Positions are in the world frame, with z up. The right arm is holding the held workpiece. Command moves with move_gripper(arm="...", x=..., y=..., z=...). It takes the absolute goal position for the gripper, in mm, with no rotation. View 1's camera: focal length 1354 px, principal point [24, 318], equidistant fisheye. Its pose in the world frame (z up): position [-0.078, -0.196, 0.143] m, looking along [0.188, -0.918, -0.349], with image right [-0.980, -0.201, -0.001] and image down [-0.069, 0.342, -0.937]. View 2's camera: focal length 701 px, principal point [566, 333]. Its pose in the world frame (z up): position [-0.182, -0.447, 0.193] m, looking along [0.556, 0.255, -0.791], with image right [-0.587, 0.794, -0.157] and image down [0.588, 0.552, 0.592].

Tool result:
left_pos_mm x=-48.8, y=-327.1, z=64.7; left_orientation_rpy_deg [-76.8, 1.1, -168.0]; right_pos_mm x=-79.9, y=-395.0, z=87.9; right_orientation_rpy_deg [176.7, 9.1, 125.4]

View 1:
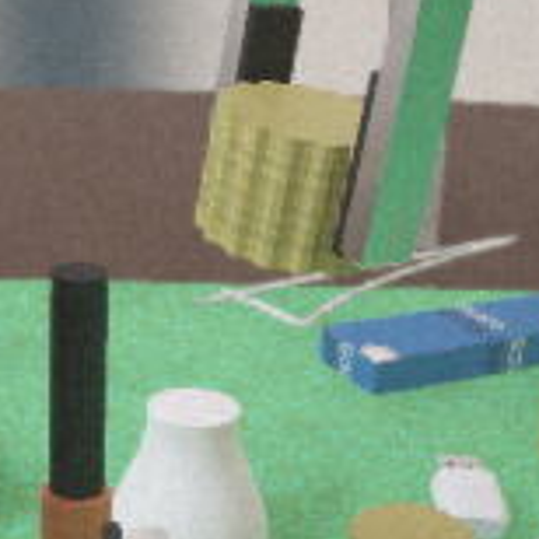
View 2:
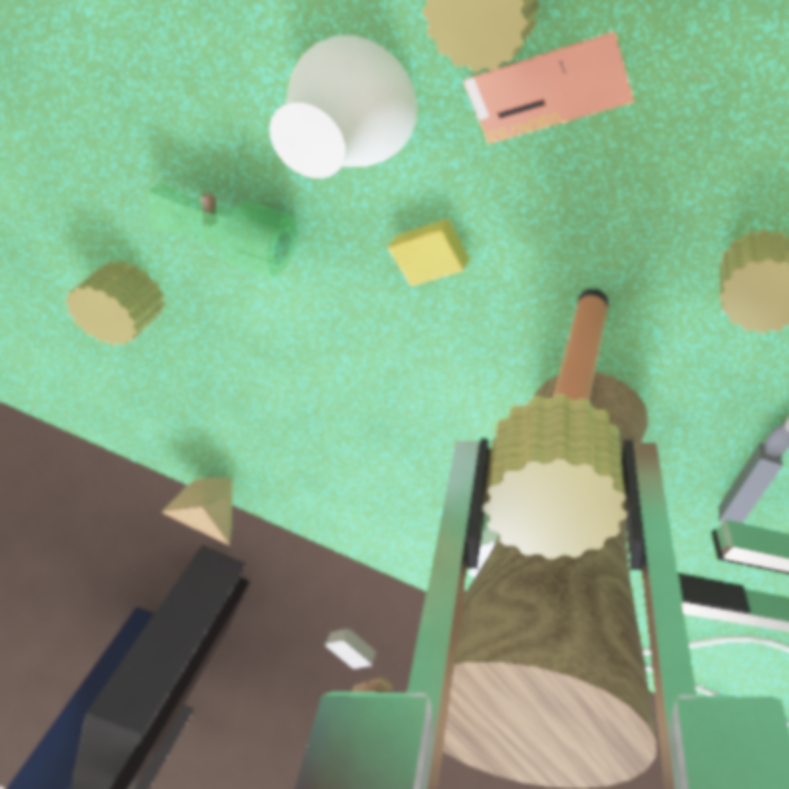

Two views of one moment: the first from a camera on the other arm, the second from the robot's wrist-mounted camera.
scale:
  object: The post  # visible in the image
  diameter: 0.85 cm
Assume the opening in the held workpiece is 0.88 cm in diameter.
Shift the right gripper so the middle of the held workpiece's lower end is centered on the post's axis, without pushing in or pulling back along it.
move_gripper(arm="right", x=-50.4, y=-378.8, z=87.9)
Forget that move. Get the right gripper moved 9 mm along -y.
move_gripper(arm="right", x=-79.9, y=-404.0, z=87.9)
